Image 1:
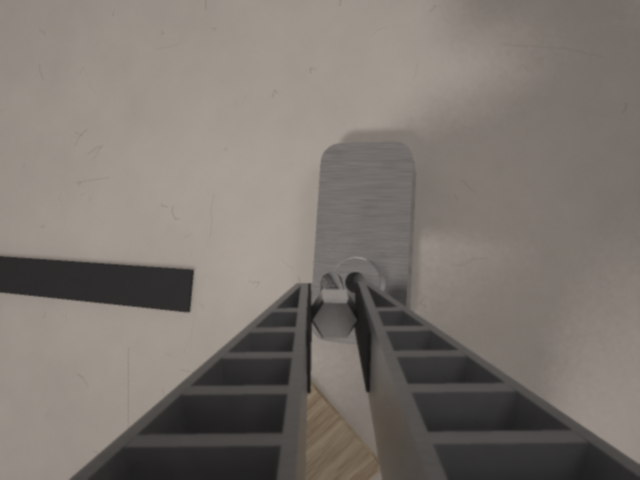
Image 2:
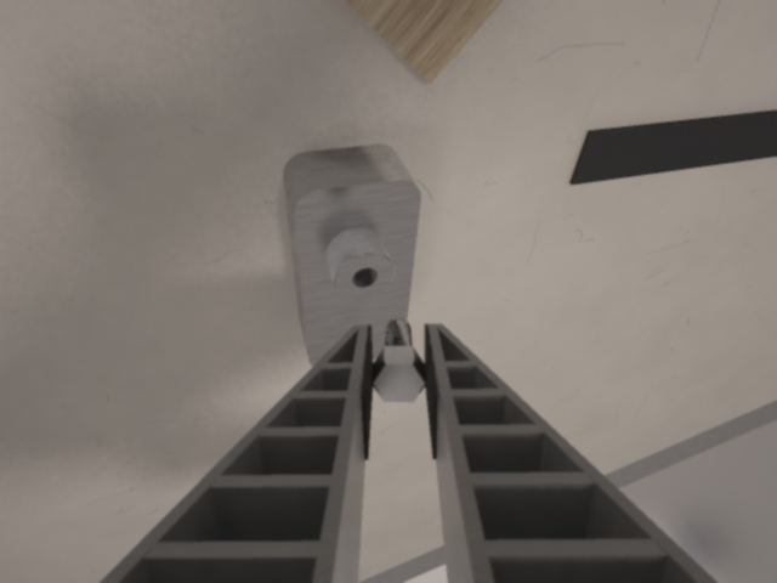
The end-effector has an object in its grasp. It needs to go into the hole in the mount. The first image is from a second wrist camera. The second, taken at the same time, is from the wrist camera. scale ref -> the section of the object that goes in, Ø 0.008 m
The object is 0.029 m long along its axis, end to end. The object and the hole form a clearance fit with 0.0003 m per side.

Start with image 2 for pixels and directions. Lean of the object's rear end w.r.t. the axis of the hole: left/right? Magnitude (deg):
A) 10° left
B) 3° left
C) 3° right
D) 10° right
A

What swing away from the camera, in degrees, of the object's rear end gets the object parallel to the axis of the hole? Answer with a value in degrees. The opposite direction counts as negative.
26
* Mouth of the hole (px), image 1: (355, 282)
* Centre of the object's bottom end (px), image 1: (331, 281)
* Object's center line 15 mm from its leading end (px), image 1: (333, 299)
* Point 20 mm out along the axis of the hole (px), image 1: (344, 282)
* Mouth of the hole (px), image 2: (364, 277)
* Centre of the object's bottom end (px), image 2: (398, 328)
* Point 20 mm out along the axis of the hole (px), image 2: (382, 322)
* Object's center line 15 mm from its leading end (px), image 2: (398, 354)
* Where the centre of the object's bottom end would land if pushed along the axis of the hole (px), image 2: (376, 275)
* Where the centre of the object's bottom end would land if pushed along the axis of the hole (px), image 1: (346, 281)

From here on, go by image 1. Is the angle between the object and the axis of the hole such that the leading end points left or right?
Left

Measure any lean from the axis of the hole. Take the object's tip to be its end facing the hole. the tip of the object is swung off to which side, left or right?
left
